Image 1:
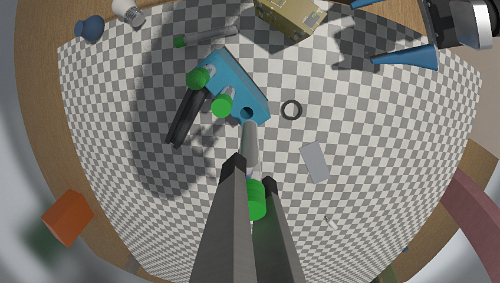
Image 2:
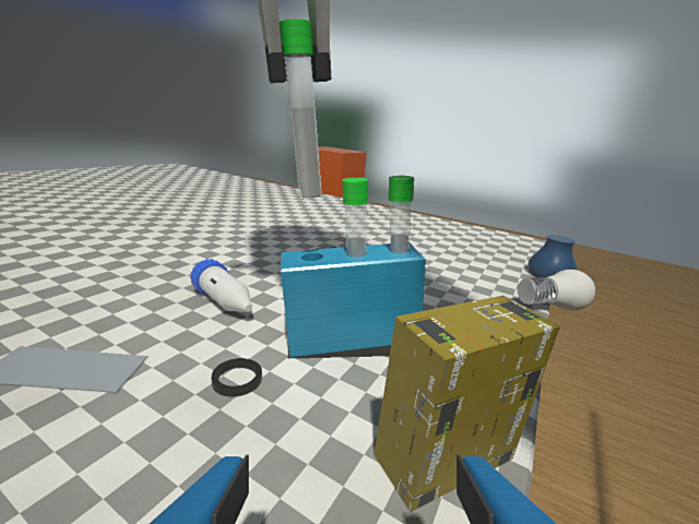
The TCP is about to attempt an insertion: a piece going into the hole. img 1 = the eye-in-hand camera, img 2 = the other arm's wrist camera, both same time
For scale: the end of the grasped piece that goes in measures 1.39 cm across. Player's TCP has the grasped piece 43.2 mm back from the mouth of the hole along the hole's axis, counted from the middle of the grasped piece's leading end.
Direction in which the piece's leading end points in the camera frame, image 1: [0.00, -0.53, 0.85]
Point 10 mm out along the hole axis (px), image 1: [246, 116]
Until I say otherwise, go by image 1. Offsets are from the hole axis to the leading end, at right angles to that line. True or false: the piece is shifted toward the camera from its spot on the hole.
True
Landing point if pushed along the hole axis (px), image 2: [315, 260]
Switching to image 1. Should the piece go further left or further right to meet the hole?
left
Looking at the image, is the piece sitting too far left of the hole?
No
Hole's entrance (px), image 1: [246, 113]
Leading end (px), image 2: [310, 195]
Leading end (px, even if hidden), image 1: [249, 125]
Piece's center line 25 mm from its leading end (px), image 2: [306, 154]
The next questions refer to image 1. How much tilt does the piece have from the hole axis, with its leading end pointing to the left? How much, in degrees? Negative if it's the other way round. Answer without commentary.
+1
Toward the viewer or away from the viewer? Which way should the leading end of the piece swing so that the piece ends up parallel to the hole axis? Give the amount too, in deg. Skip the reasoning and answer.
Away, 1°
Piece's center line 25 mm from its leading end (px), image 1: [249, 140]
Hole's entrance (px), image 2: [312, 256]
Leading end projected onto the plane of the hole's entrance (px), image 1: [250, 108]
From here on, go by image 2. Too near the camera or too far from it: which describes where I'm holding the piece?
Too near the camera.
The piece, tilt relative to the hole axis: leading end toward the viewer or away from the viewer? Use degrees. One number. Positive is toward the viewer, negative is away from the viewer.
0
